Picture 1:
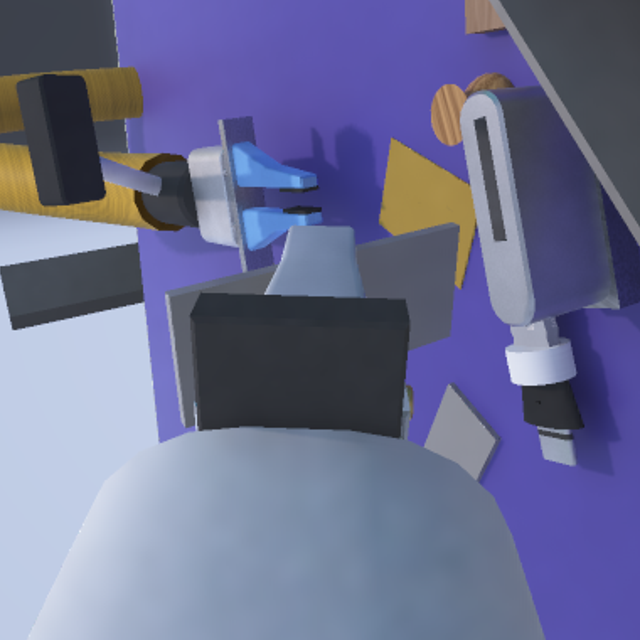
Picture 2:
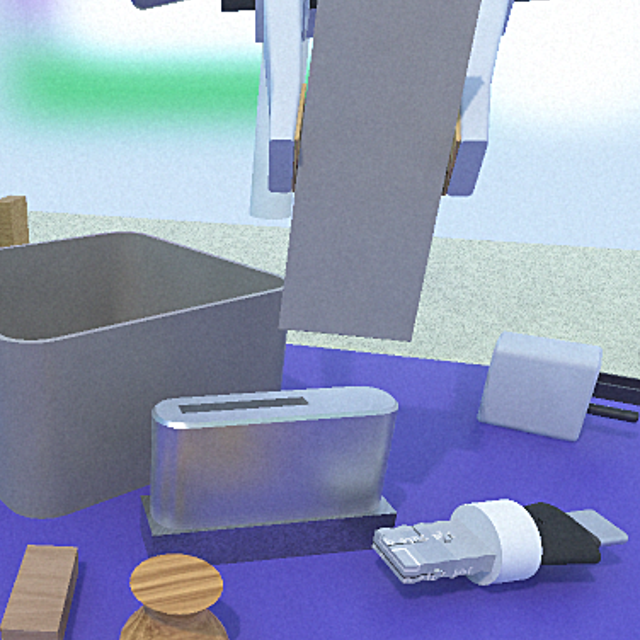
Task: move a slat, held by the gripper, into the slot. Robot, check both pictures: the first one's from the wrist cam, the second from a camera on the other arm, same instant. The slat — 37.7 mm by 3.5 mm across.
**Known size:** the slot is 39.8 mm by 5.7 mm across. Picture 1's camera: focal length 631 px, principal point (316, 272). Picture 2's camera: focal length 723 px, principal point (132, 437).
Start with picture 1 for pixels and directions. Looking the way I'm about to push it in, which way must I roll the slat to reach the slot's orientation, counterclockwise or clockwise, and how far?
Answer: Counterclockwise, 23°.
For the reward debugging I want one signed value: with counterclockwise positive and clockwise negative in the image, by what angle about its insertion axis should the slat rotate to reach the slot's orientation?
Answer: 23°
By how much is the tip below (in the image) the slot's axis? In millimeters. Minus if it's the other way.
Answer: 28.4
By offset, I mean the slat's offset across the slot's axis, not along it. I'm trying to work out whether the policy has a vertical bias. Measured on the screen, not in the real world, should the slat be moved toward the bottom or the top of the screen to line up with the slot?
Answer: Top
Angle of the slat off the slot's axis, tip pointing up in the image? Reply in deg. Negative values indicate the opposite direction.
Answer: 2
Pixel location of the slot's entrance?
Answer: (490, 180)
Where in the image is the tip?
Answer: (451, 280)
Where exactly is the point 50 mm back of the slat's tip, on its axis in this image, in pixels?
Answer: (311, 322)
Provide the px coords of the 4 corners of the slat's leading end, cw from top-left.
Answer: (452, 221), (460, 225), (450, 336), (443, 331)
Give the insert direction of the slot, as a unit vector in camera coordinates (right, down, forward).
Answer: [0.88, -0.20, 0.44]
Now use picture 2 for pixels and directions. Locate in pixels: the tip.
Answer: (343, 333)
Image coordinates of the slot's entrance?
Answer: (243, 404)
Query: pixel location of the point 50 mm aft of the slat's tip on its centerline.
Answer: (372, 152)
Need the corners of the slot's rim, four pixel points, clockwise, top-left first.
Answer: (177, 405), (303, 396), (309, 404), (181, 413)
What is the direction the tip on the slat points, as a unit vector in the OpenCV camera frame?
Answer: [-0.02, 0.89, 0.45]
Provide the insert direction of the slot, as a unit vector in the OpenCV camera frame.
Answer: [0.00, 0.88, 0.47]
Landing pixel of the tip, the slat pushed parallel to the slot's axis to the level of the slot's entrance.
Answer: (334, 399)
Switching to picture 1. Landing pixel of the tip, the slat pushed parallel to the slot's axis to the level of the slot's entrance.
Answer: (503, 267)
